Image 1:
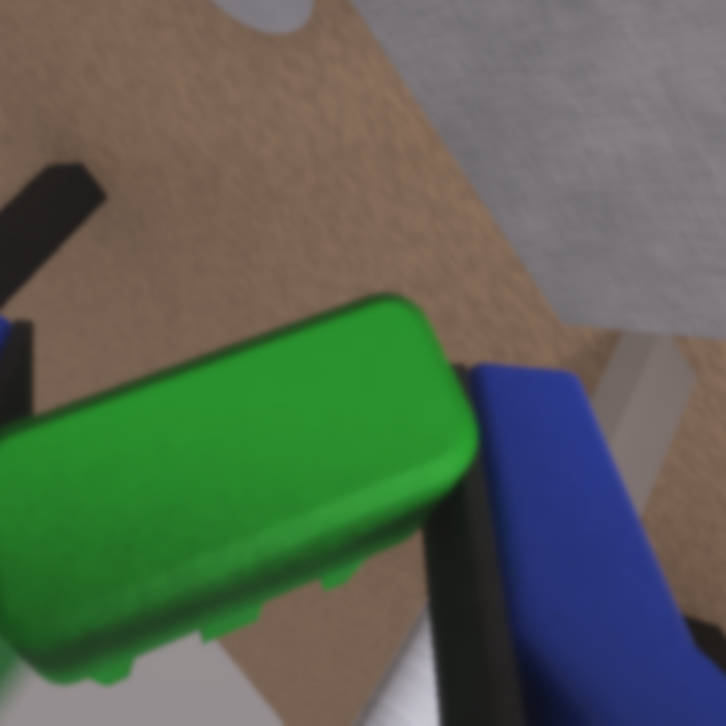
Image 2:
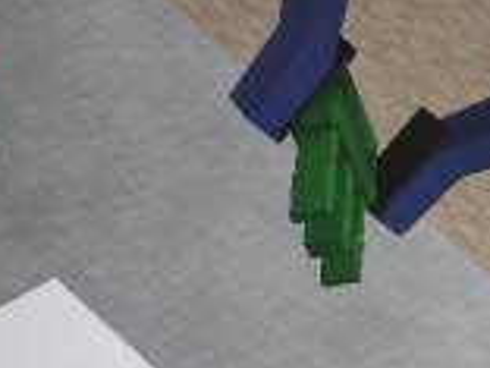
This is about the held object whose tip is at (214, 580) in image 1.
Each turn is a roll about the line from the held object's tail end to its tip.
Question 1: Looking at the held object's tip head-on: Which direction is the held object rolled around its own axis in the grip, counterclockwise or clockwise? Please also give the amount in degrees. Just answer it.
clockwise, 25 degrees
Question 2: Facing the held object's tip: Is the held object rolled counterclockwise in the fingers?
no
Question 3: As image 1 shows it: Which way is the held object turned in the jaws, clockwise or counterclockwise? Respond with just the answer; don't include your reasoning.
counterclockwise
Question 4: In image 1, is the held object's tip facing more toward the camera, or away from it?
away
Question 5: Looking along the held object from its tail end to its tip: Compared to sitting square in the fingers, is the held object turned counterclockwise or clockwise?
counterclockwise
